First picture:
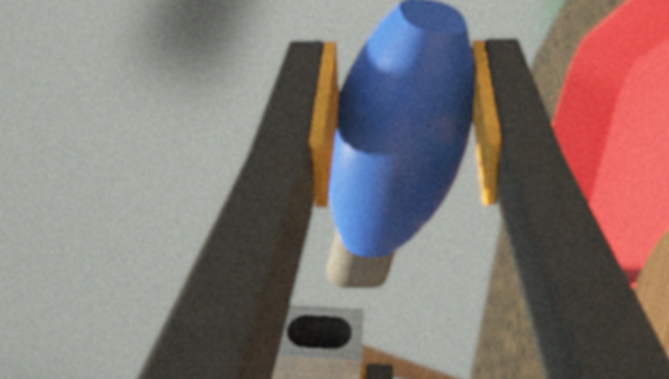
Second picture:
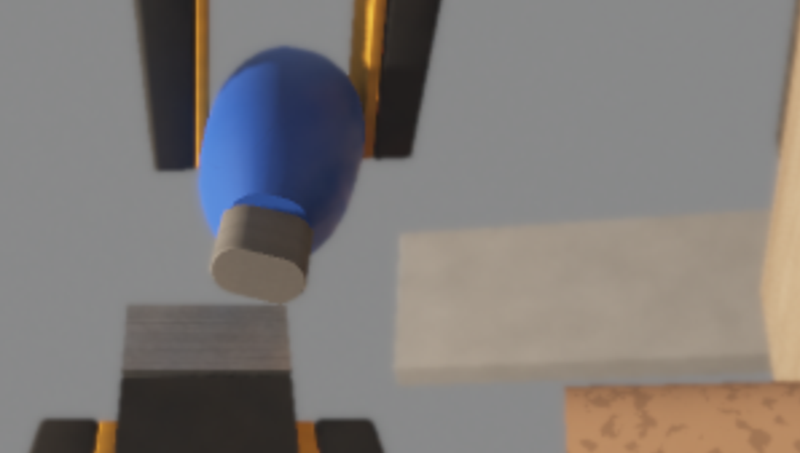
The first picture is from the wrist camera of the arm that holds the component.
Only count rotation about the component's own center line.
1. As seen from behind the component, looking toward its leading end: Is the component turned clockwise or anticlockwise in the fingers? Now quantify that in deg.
Anticlockwise, 11 degrees
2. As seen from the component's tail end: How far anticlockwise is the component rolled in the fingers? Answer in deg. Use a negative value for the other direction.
11
